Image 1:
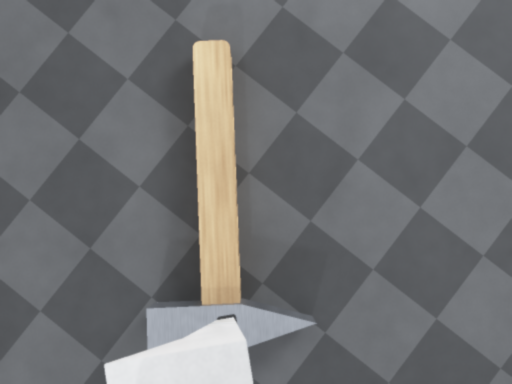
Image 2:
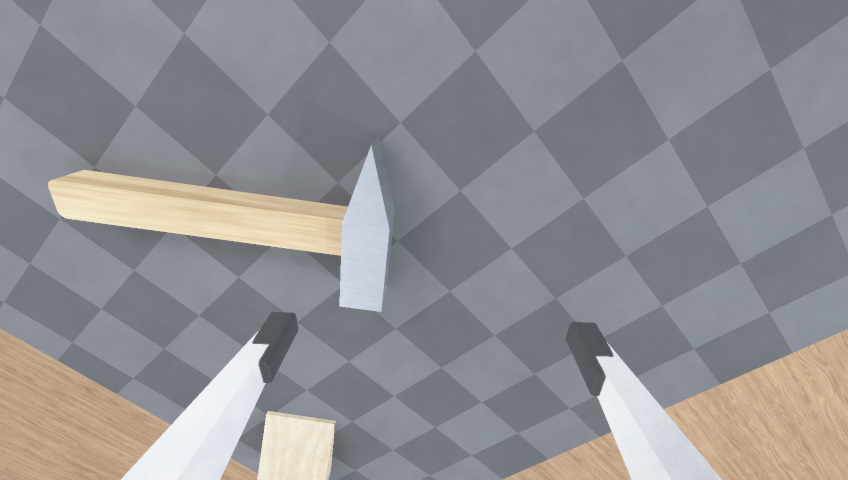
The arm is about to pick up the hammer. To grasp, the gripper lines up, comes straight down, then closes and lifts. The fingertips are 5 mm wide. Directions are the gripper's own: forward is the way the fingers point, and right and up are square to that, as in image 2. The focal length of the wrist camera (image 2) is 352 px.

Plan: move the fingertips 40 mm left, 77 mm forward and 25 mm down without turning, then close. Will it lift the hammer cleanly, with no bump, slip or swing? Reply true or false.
true

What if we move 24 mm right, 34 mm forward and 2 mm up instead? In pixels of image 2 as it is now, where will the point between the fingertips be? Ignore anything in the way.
[491, 268]

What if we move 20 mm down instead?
[429, 370]

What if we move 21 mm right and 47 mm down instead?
[482, 421]

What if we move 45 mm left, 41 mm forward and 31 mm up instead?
[320, 190]

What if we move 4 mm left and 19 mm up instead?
[420, 275]

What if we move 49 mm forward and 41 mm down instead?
[431, 323]

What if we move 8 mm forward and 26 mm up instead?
[433, 244]

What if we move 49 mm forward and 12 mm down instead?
[432, 275]
